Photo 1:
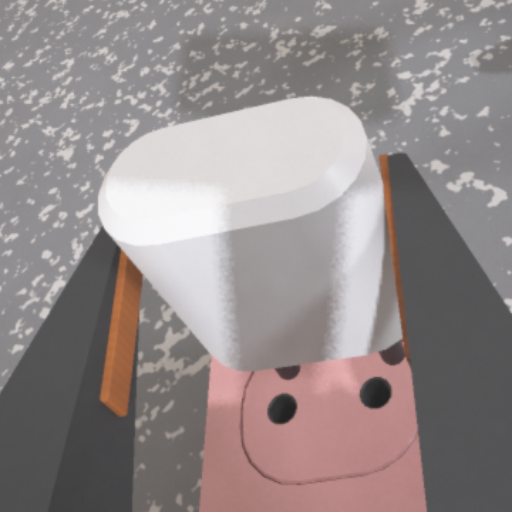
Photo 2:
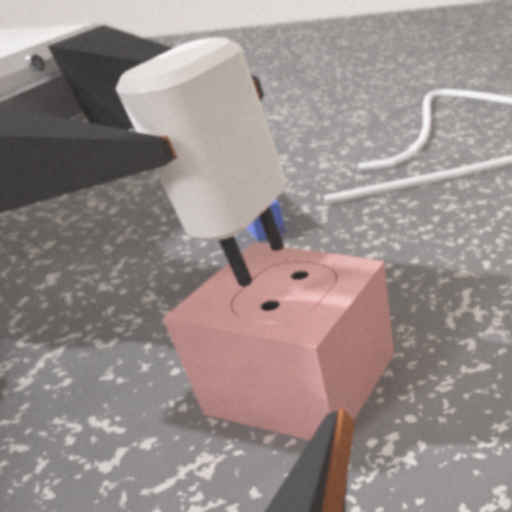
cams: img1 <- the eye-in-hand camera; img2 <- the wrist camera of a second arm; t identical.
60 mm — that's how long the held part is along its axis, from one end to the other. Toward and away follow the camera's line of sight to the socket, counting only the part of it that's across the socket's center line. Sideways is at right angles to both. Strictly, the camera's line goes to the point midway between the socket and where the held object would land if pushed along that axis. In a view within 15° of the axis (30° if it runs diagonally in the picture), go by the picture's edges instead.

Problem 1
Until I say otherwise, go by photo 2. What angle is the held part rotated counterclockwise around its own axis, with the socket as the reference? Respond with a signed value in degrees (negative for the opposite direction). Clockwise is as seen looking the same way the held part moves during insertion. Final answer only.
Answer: 0
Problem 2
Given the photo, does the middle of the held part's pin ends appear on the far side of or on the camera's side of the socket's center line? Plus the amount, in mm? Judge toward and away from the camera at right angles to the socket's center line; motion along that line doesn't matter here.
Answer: Camera's side, 5 mm
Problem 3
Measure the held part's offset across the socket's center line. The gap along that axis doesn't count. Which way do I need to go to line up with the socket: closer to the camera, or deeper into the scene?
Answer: Deeper into the scene.
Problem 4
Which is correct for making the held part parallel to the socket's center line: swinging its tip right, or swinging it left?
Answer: Left
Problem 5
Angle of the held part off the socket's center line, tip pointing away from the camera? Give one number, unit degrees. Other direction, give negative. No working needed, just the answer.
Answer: 1
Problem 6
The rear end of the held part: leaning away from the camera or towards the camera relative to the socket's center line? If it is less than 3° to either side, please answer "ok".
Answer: ok
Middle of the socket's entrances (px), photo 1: [328, 401]
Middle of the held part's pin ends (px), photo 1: [340, 362]
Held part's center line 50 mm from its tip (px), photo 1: [247, 204]
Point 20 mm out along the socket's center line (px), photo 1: [289, 350]
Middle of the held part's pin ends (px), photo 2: [262, 265]
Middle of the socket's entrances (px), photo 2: [285, 289]
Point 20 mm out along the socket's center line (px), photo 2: [272, 236]
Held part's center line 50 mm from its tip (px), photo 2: [196, 101]
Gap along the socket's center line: 14 mm
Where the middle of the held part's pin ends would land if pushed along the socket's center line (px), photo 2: [272, 301]
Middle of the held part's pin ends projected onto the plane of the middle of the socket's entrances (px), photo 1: [364, 396]
